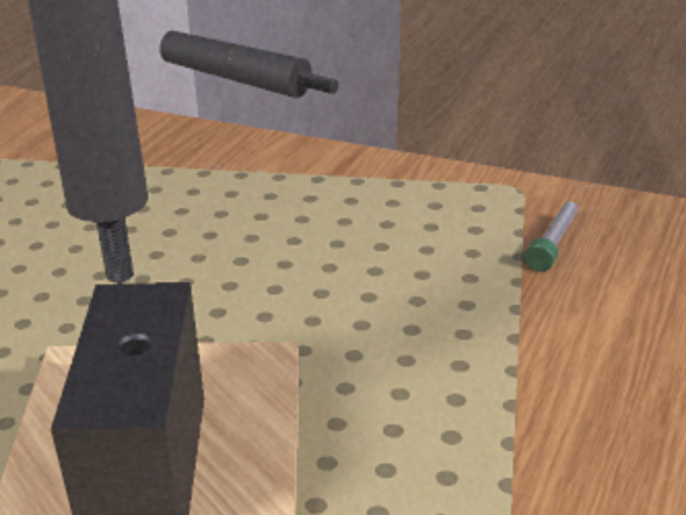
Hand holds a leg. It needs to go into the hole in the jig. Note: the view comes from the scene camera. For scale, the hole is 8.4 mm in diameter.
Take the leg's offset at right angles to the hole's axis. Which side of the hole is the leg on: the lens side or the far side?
the far side

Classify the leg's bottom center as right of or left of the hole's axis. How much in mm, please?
0.8 mm left
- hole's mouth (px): (134, 344)
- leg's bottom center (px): (120, 276)
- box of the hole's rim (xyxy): [120, 336, 149, 353]
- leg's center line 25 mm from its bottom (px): (106, 196)
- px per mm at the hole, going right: 3.5
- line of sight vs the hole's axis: 54°
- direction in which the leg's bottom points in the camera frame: [0.08, 0.79, 0.60]
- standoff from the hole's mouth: 21.7 mm
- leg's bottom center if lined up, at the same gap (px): (124, 281)
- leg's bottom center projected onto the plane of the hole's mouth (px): (130, 338)
